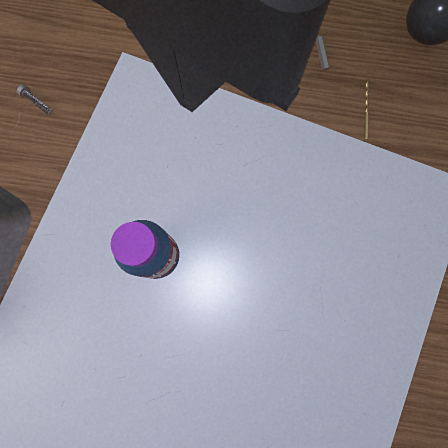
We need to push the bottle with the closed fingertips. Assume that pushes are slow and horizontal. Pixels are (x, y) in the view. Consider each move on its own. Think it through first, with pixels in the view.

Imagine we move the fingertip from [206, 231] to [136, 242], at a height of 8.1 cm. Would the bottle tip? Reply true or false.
Center of mass: [147, 250]
The push is 8.1 cm up, and the edge of the base is 2.0 cm past the center of mass.
Tipping takes table friction over about 0.2, and most tables have more.
Answer: true

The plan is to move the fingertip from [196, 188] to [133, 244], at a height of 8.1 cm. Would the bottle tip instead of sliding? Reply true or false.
Center of mass: [147, 250]
The push is 8.1 cm up, and the edge of the base is 2.0 cm past the center of mass.
Tipping takes table friction over about 0.2, and most tables have more.
Answer: true
